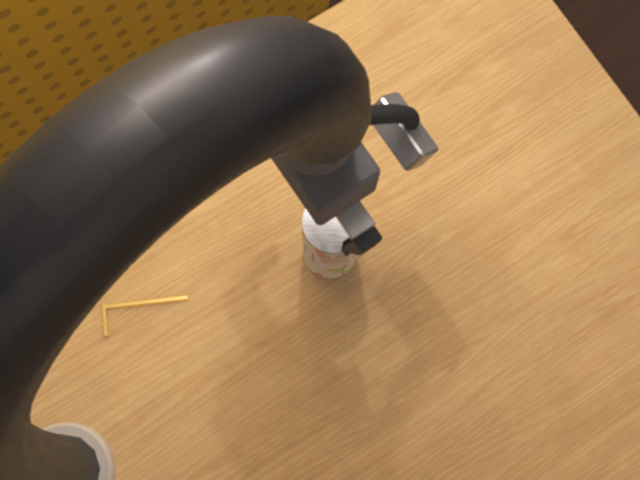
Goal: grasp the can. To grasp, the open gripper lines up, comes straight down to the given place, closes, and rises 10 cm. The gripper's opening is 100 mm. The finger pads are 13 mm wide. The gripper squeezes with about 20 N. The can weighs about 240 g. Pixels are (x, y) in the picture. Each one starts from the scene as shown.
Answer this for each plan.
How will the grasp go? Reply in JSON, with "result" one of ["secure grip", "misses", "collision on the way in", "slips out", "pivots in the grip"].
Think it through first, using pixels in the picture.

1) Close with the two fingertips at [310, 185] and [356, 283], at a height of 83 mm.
Way in: clear.
The fingers overlap it by 51 mm from their tips.
Width at the pads: 52 mm
Once gripped, the pads press on it head-on.
Weight: about 240 g
Center of mass: [331, 238], 2 mm horizontally from the middle of where it's gripped
The pads can hold that.
Answer: {"result": "secure grip"}

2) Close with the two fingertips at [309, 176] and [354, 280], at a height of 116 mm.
Way in: clear.
The fingers overlap it by 18 mm from their tips.
Width at the pads: 52 mm
Once gripped, the pads press on it head-on.
Weight: about 240 g
Center of mass: [331, 238], 1 mm horizontally from the middle of where it's gripped
The pads can hold that.
Answer: {"result": "secure grip"}

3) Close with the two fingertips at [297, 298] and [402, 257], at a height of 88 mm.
Way in: clear.
Between the pads: nothing. They close 9 mm to the side of it.
Answer: {"result": "misses"}

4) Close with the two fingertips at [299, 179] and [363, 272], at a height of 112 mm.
Way in: clear.
The fingers overlap it by 22 mm from their tips.
Width at the pads: 52 mm
Once gripped, the pads press on it head-on.
Weight: about 240 g
Center of mass: [331, 238], 1 mm horizontally from the middle of where it's gripped
The pads can hold that.
Answer: {"result": "secure grip"}

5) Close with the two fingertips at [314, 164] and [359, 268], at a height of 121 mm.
Way in: clear.
The fingers overlap it by 13 mm from their tips.
Width at the pads: 53 mm
Once gripped, the pads press on it head-on.
Weight: about 240 g
Center of mass: [331, 238], 6 mm horizontally from the middle of where it's gripped
The pads can hold that.
Answer: {"result": "secure grip"}

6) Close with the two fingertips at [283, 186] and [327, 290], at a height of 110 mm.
Way in: clear.
The fingers overlap it by 24 mm from their tips.
They meet a corner or a slope.
That's too steep for friction to hold.
Answer: {"result": "slips out"}
